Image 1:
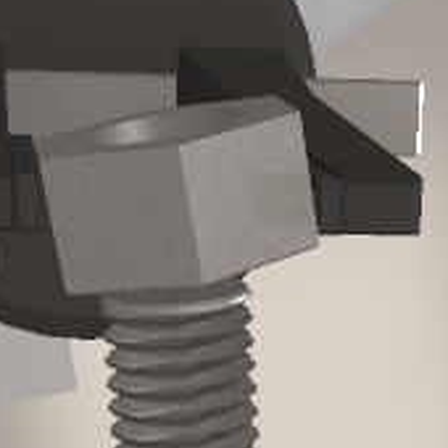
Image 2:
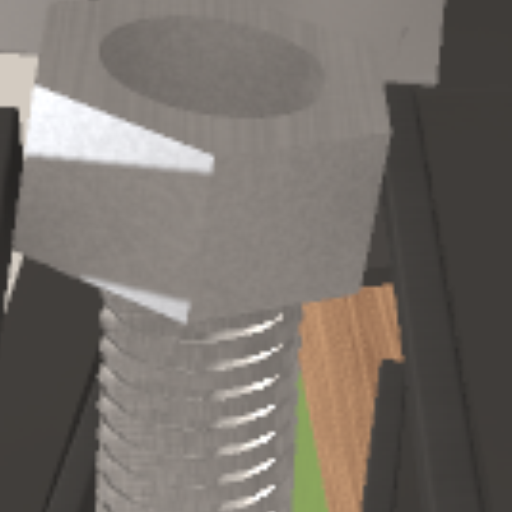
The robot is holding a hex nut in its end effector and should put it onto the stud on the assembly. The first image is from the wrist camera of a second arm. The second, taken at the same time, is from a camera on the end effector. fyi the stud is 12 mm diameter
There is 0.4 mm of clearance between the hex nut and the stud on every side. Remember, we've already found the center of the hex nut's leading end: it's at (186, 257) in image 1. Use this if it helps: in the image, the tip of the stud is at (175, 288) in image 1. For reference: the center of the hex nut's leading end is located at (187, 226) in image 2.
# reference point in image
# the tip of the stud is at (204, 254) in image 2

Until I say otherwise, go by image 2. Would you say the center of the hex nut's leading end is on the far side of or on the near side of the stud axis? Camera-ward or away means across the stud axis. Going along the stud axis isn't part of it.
Near side

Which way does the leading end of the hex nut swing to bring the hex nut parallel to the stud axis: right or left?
Right

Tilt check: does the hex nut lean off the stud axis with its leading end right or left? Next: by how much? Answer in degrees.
7° left

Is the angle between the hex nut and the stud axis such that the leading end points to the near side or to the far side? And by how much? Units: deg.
1° to the near side

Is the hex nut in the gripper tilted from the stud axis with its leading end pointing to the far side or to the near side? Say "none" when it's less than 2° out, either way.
none

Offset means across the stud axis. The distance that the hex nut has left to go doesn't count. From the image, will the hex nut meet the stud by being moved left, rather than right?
No

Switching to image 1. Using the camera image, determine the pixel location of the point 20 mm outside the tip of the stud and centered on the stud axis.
(158, 22)

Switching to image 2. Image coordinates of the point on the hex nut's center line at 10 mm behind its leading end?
(213, 68)

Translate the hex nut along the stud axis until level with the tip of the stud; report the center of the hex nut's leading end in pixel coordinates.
(185, 260)

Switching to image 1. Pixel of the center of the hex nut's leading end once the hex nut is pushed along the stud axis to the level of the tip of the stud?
(187, 285)

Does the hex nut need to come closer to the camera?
Yes.

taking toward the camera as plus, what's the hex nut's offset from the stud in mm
-0.8 mm

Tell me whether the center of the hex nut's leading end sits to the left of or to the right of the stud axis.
Right

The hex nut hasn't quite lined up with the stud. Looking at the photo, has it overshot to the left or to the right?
It has overshot to the right.
